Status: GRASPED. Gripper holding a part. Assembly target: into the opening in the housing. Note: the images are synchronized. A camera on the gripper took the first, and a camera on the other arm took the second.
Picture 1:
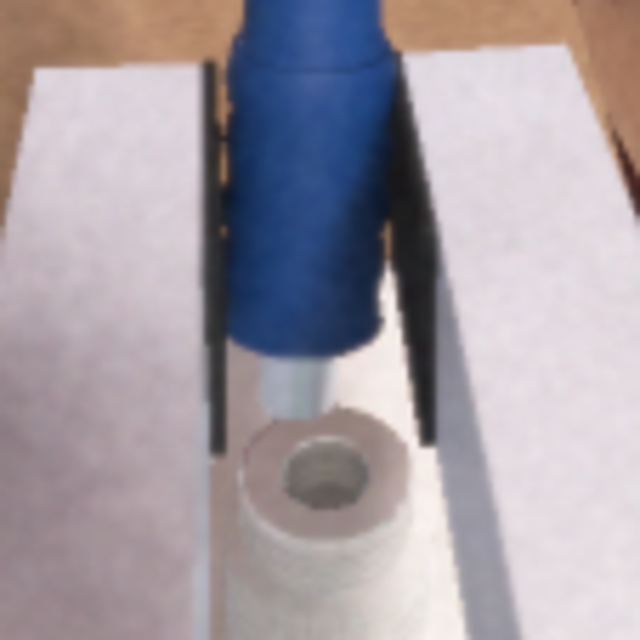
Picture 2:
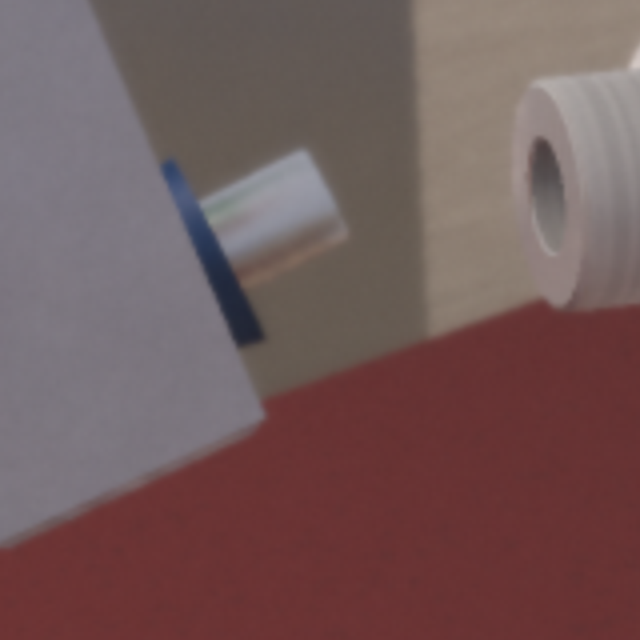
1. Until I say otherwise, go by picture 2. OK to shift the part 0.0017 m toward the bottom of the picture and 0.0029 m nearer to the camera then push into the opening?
Not yet. That move goes the wrong way. Tilt the part's back end 21° toward the top of the picture and 11° nearer to the camera, pivoting on its tip. Move the part 0.0017 m toward the bottom of the picture and 0.0029 m further from the camera. Then guide it straight in.
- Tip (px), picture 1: (297, 400)
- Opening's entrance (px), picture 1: (326, 472)
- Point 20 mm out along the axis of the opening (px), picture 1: (324, 329)
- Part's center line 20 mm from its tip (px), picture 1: (307, 165)
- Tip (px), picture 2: (327, 193)
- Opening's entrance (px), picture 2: (546, 196)
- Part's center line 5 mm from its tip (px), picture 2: (252, 231)
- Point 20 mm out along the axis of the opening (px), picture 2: (229, 233)
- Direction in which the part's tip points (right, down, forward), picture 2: [0.89, -0.46, 0.04]
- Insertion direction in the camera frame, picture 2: [0.95, -0.13, 0.27]
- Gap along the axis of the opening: 0.0144 m
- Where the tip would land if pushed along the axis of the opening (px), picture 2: (557, 167)
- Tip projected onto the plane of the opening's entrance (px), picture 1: (300, 499)
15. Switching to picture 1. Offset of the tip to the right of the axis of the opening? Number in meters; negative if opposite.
-0.0022
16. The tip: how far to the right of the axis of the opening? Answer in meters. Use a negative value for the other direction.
-0.0022
